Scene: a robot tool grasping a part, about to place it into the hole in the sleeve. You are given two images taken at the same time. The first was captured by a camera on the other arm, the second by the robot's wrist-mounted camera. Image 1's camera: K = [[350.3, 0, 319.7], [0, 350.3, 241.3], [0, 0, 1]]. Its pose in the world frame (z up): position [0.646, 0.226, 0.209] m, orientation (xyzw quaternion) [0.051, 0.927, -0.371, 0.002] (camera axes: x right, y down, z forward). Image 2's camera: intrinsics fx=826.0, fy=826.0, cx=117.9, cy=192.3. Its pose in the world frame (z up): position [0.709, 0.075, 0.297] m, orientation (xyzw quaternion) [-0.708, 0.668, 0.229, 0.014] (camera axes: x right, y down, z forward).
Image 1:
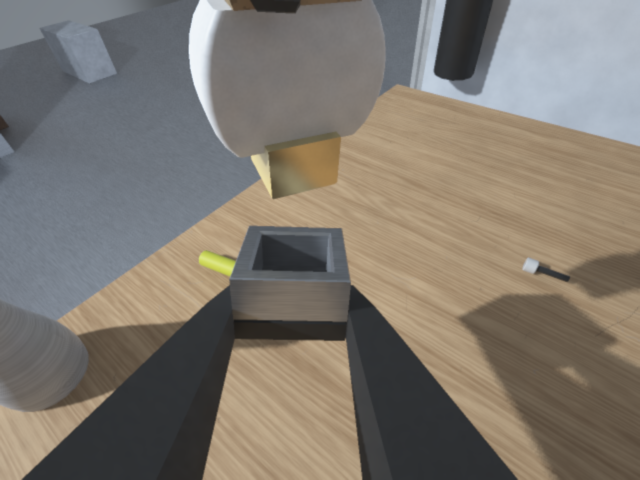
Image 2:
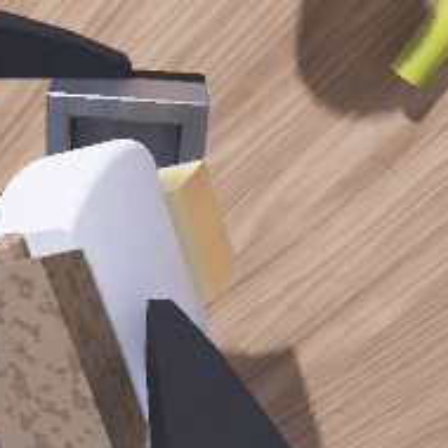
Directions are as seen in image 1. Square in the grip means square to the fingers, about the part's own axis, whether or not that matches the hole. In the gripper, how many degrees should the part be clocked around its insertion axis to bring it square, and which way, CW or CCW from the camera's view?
23.3° CW
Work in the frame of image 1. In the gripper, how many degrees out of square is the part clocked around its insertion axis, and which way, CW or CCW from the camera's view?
23.3° CCW
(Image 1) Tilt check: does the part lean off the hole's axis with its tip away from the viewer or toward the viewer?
Away
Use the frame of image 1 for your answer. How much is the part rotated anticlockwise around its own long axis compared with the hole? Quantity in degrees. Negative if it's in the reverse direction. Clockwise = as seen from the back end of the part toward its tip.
23.5
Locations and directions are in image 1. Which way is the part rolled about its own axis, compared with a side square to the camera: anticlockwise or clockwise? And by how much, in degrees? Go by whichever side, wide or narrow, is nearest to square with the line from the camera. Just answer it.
19.8° anticlockwise
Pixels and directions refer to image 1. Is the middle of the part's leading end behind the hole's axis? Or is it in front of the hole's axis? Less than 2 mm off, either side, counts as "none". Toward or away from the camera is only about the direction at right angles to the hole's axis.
Behind
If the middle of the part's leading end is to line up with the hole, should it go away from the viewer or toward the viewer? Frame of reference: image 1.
Toward
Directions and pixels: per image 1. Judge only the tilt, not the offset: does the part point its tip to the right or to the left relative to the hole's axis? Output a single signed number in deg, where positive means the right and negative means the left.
1.4
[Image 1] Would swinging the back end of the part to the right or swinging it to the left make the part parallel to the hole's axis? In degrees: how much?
1.4° right
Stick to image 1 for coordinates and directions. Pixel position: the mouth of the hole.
[293, 249]
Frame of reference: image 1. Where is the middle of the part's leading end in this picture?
[293, 172]
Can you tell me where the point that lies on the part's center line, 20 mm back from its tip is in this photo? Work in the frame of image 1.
[291, 120]
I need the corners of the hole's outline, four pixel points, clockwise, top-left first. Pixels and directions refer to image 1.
[261, 232], [328, 233], [331, 270], [251, 268]
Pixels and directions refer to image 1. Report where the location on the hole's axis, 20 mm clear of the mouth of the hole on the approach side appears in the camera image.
[293, 197]
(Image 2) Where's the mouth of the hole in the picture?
[123, 173]
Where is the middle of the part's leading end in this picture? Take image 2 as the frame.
[171, 219]
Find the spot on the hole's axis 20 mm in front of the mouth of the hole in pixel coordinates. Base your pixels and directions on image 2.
[119, 208]
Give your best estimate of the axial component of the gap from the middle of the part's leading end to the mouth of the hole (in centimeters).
2.51
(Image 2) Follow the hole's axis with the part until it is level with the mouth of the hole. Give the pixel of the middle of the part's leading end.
[170, 174]
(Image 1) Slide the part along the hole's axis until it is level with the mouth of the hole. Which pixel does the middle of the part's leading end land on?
[292, 235]
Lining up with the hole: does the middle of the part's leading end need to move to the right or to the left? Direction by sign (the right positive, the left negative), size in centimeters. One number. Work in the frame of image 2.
-1.14
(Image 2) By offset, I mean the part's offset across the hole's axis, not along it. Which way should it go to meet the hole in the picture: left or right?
Left
